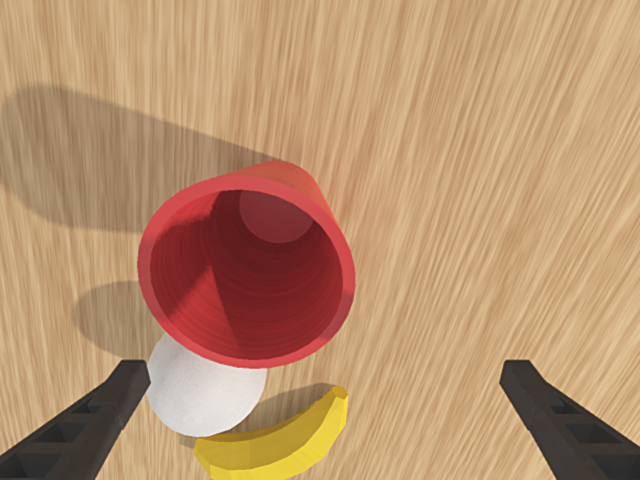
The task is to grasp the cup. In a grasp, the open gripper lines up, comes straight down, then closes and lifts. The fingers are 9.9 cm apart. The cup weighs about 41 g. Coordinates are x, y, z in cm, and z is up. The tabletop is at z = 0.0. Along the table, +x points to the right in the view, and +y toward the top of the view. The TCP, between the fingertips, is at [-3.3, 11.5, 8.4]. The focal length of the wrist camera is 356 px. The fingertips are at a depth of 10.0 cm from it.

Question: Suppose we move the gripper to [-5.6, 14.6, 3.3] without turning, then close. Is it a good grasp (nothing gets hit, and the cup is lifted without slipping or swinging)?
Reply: Yes

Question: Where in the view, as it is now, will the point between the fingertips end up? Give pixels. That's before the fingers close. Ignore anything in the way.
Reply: [264, 210]

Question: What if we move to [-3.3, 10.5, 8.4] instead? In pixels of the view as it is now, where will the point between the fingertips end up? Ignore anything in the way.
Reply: [324, 396]

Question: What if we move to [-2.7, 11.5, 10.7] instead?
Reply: [352, 448]

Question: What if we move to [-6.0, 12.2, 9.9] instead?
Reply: [209, 393]

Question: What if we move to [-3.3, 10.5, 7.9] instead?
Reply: [323, 385]

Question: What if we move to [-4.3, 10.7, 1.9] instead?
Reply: [300, 282]

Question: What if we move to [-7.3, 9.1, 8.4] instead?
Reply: [192, 430]

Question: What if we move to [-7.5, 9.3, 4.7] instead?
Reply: [219, 347]
